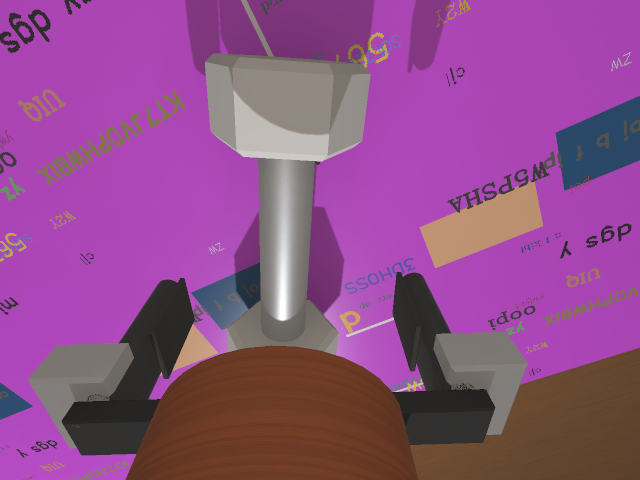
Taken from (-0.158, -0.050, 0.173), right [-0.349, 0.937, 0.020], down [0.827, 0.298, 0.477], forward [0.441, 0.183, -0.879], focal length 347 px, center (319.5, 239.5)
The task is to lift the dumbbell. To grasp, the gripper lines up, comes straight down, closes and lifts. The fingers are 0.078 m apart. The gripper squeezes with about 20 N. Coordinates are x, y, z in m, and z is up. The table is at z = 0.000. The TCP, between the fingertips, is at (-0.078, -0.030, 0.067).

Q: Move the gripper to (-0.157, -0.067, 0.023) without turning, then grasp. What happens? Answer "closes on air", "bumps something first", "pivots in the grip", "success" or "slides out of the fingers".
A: slides out of the fingers
